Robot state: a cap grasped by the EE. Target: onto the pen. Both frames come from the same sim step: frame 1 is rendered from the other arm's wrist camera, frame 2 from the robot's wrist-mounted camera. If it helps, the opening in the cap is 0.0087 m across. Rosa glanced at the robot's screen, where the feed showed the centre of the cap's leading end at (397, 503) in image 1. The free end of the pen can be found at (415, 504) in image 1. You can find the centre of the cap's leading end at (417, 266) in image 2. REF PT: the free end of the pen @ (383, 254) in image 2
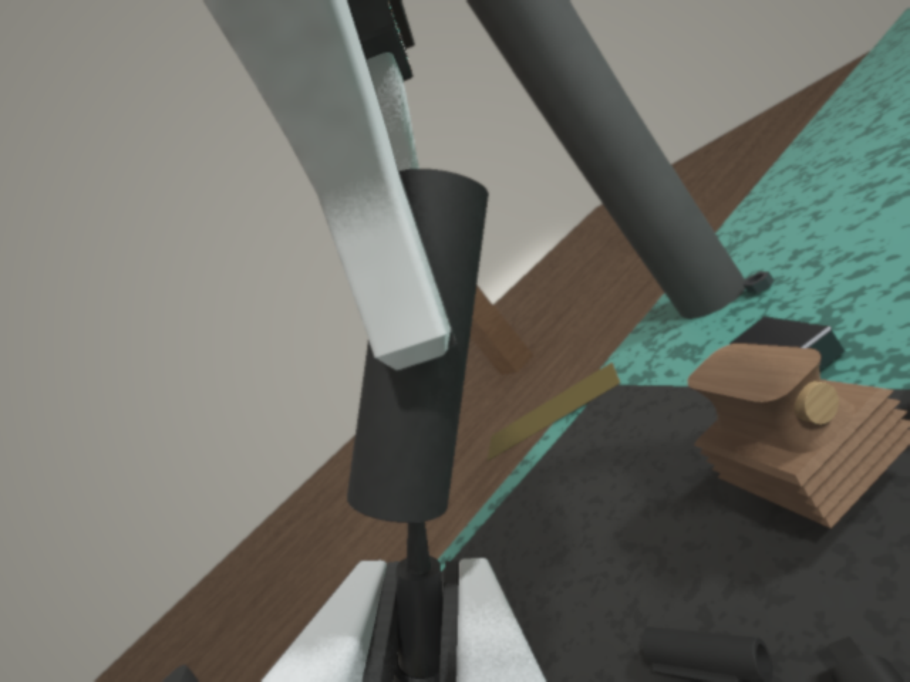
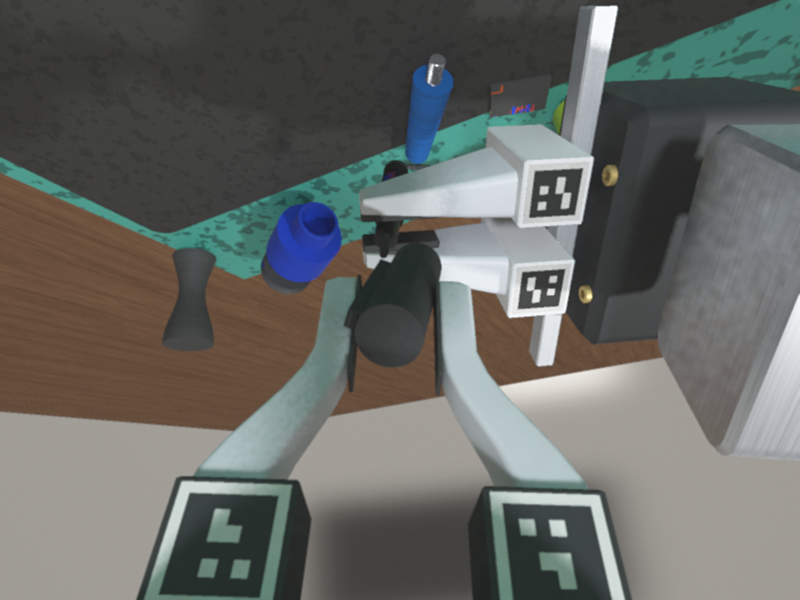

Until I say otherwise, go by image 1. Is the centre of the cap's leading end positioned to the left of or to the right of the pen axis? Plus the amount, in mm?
Left, 2.3 mm

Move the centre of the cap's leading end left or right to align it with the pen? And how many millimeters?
Right, 2.3 mm

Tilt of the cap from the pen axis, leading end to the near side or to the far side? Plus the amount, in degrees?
Near side, 5°

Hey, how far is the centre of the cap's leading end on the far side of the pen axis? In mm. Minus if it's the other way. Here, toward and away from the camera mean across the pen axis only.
-8.3

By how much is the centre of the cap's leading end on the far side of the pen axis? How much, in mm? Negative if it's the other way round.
-8.3

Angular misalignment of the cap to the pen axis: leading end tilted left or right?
Left

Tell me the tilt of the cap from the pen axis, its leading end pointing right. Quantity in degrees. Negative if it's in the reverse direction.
-10
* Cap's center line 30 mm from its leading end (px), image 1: (429, 260)
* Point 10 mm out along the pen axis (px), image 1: (412, 435)
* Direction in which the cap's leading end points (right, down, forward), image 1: [-0.13, 0.99, -0.02]
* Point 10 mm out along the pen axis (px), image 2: (380, 273)
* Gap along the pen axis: 4.3 mm
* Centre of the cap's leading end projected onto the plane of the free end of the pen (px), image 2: (417, 258)
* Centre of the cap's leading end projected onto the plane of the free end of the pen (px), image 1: (399, 536)

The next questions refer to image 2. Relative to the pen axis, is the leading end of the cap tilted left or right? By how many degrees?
Right, 8°
